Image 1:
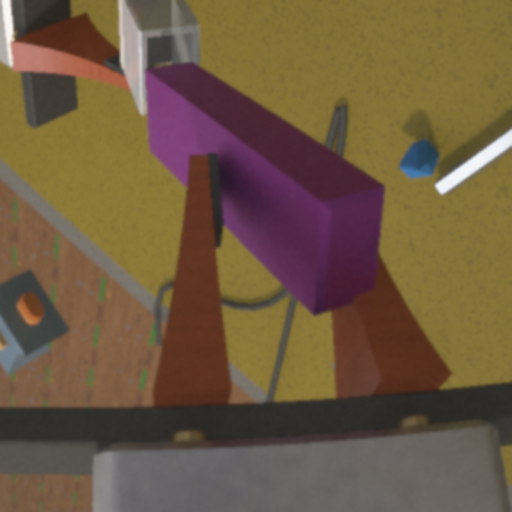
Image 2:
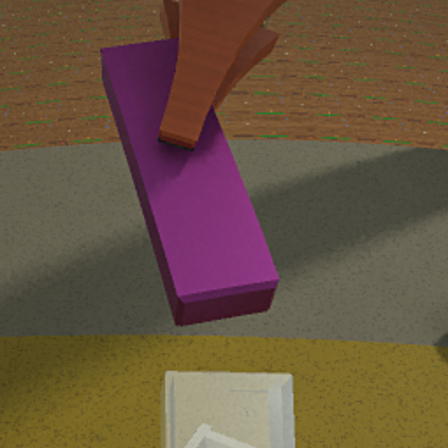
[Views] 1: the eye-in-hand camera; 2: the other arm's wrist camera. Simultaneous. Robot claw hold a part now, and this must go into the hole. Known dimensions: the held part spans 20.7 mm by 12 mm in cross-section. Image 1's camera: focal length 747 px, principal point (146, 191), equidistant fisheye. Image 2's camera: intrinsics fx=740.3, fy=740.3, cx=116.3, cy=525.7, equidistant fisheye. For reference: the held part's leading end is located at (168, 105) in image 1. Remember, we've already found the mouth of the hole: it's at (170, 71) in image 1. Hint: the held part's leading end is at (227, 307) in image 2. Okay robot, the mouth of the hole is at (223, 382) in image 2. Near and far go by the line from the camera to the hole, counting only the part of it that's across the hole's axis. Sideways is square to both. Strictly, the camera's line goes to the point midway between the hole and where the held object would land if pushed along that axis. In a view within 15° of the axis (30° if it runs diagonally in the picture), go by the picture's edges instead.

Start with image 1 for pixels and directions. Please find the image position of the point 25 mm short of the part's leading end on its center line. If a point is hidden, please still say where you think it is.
(212, 140)

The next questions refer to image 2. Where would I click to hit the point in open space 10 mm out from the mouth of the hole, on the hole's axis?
(221, 335)

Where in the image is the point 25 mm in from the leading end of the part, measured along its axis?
(196, 210)

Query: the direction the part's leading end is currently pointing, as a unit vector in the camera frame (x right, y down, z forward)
[0.21, 0.95, -0.22]

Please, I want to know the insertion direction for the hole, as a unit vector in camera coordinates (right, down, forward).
[0.00, 1.00, -0.07]

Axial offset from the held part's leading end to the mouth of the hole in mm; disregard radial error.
15 mm

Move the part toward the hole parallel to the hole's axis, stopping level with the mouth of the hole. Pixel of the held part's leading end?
(230, 377)

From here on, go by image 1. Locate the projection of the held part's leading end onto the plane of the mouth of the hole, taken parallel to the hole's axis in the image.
(155, 75)

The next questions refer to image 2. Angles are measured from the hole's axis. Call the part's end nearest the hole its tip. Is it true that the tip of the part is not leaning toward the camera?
No

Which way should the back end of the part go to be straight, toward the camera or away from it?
Toward the camera, by 7.0°.

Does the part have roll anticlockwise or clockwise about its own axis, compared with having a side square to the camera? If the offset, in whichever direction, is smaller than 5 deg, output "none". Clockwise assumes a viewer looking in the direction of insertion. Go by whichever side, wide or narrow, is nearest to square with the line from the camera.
anticlockwise

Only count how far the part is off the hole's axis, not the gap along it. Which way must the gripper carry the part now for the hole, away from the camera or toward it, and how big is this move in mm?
Away from the camera, 4 mm.

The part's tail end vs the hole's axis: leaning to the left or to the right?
left

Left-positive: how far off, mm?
-1 mm

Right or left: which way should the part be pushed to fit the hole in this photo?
It should be pushed to the left.

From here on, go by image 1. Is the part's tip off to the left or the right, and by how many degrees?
The left, 12.7°

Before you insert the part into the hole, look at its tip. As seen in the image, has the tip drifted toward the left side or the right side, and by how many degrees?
The left side, 12.7 degrees
